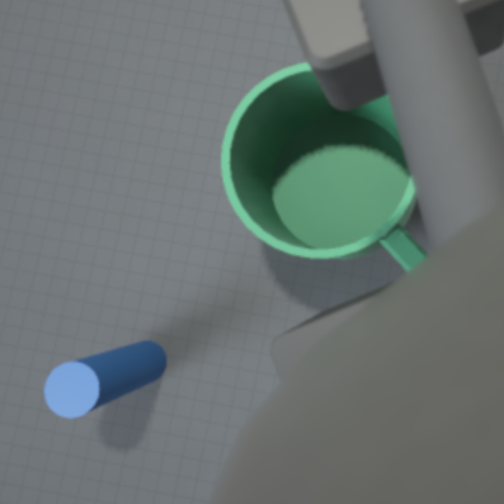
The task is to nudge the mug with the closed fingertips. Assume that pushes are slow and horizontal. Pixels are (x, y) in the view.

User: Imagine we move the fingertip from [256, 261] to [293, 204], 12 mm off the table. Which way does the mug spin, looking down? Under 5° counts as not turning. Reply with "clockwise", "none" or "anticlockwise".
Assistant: clockwise

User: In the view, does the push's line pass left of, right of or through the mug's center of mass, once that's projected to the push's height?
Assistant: Left of it

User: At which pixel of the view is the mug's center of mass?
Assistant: [342, 183]

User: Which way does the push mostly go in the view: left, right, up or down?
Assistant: up
